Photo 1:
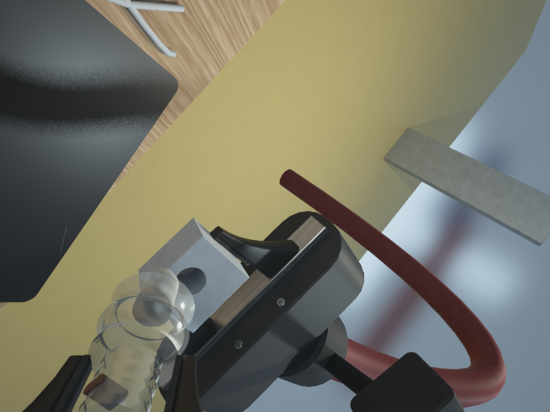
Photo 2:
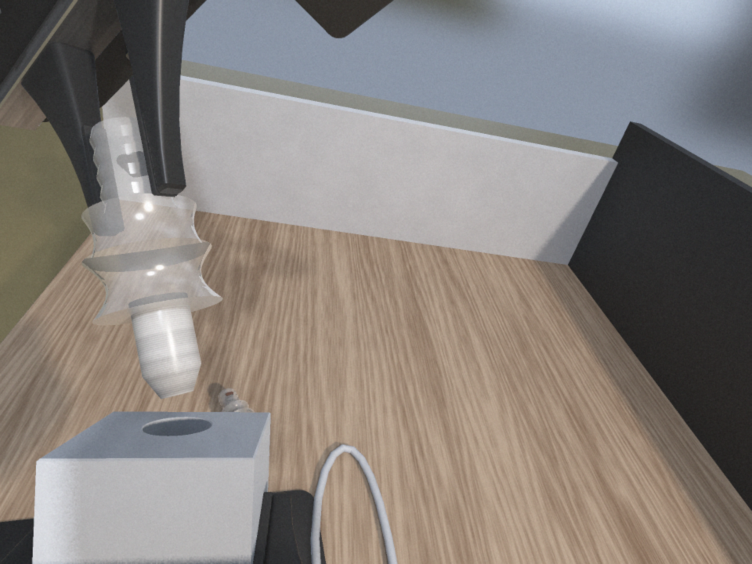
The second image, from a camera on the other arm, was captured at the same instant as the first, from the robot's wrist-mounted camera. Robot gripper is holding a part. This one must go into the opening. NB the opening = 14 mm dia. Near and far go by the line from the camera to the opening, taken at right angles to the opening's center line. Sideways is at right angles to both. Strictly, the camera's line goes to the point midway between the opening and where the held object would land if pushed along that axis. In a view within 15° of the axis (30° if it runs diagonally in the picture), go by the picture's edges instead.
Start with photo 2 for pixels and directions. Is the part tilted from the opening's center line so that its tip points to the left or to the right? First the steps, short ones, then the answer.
Tip at (177, 394)
50 mm back along its center line: (139, 199)
If it were straight, that would be at (185, 189)
The difference has a component of 47.2 px to the left
At about 4.4 px/mm, that's 47.2 / 4.4 = 10.7 mm
Its back end leans asin(10.7 / 50) = 12° that way, so its tip points to the right
Answer: right

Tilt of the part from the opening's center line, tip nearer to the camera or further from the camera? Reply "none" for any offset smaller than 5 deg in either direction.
nearer

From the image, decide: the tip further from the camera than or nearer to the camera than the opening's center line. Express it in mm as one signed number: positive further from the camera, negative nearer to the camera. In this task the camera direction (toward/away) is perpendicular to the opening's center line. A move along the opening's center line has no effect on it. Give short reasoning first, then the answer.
Photo 2: tip at (177, 394), opening at (177, 425)
Photo 1: tip at (164, 275), opening at (190, 281)
Let g be the gap along the axis, d the offset away from photo 2's camera, and s the offset to the right in photo 2
s ≈ -0.4 mm
In photo 2 it looks 7.3 mm out along the axis: 0.96 g + 0.27 d = 7.3
In photo 1 it looks -6.1 mm out along the axis: 0.5 g - 0.64 d - 0.59 s = -6.1
Solving: g = 4.0 mm, d = 13.0 mm
Answer: +13.0

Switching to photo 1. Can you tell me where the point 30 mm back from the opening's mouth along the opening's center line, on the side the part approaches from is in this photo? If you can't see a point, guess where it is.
(203, 319)

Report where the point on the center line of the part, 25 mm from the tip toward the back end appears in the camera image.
(150, 313)

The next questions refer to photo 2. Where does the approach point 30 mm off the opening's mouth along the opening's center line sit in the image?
(183, 288)

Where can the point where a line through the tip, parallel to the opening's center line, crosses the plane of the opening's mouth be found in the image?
(176, 410)

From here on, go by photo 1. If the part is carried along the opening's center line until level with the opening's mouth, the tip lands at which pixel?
(163, 271)

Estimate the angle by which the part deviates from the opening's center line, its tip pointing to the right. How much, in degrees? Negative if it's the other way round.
+17

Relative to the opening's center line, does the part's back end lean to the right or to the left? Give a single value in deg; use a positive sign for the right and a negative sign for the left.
-17
